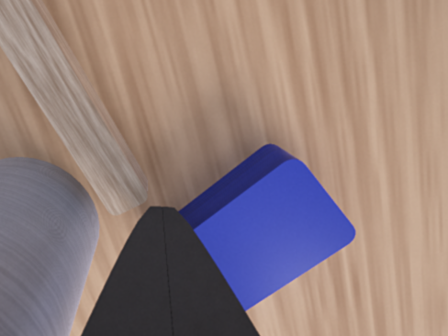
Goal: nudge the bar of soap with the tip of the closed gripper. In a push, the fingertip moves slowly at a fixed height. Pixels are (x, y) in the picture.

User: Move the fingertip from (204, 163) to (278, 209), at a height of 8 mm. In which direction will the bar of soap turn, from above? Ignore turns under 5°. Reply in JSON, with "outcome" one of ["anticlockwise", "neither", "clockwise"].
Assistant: {"outcome": "clockwise"}
